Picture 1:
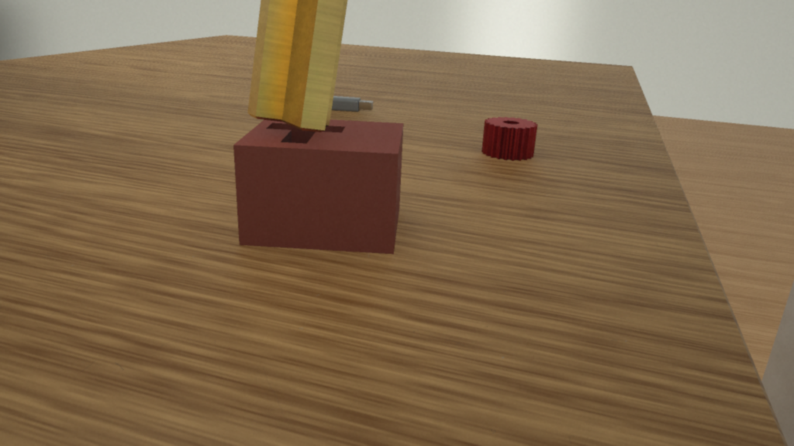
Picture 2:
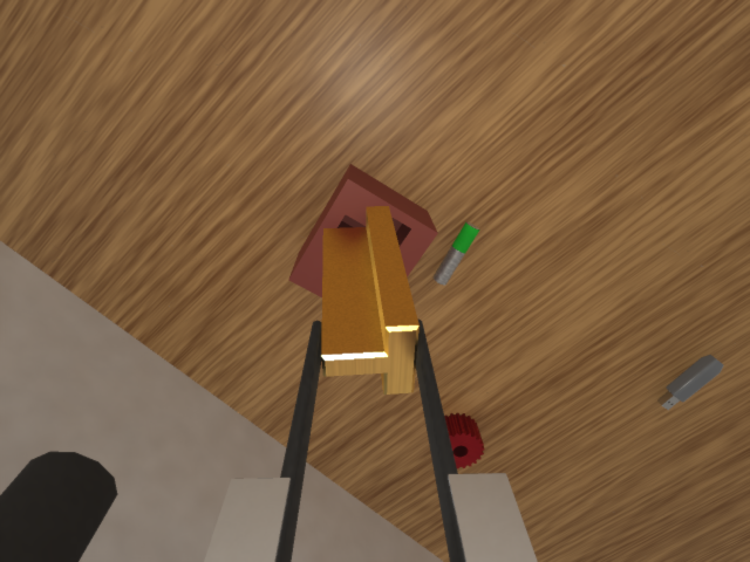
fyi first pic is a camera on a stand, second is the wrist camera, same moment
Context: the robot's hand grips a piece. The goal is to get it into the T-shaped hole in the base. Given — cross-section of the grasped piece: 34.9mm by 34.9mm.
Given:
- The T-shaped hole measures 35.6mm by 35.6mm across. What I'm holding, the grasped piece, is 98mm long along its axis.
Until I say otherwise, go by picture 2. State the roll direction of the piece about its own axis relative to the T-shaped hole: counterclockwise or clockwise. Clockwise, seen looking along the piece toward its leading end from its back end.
Counterclockwise
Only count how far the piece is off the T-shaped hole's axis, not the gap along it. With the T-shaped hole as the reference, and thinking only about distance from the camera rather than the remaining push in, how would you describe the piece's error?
Closer to the camera than the target
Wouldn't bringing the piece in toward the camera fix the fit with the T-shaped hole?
No
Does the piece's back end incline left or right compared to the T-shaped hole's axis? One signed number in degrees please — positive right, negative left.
4
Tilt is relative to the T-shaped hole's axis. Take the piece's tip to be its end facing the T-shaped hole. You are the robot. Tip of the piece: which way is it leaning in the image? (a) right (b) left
b
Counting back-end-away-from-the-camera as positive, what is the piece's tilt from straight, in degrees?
11 degrees
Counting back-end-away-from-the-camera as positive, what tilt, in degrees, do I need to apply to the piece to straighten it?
-11 degrees
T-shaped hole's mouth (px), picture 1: (301, 133)
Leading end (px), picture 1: (297, 125)
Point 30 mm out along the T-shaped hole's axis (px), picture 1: (300, 65)
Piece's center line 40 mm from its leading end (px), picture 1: (310, 32)
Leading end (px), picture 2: (356, 235)
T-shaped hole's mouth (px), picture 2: (367, 239)
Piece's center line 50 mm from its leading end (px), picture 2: (361, 289)
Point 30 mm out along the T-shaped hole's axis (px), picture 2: (368, 258)
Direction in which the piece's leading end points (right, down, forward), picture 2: [-0.09, -0.57, 0.81]
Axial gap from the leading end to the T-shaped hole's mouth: 5.3 mm
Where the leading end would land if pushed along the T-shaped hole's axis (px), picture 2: (356, 232)
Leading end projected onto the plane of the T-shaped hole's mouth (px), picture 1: (297, 137)
